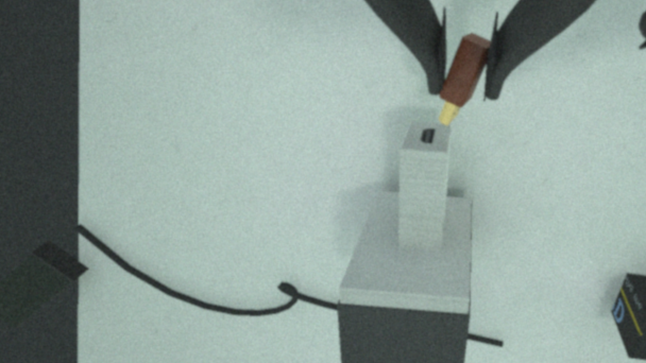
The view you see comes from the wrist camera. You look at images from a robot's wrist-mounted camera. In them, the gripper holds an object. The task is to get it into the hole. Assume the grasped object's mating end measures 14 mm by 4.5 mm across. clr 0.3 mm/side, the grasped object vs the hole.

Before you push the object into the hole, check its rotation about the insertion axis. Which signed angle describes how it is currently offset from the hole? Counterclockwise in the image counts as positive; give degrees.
-14°

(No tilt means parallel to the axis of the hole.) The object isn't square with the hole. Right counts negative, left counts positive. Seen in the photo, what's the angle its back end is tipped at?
-17°

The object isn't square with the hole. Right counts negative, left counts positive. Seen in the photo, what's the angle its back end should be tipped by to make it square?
17°

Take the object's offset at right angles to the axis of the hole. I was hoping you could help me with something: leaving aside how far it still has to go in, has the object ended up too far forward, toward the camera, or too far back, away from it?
forward

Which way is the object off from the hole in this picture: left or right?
right

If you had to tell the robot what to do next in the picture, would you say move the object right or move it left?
I'd say move it left.

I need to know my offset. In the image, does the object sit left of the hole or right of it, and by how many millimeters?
Right of it, 7 mm
